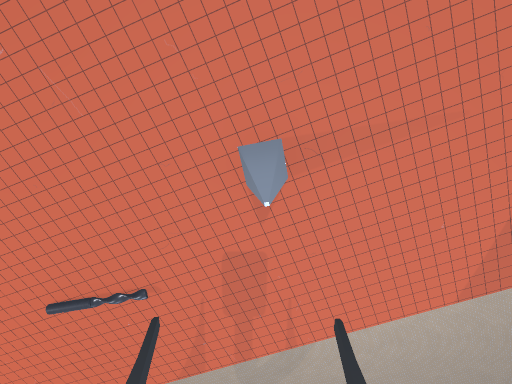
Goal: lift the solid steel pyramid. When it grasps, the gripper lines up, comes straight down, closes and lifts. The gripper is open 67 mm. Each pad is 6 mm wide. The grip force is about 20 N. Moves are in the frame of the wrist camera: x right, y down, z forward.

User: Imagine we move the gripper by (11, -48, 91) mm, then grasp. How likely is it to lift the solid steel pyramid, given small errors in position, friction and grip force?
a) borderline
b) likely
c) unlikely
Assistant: a
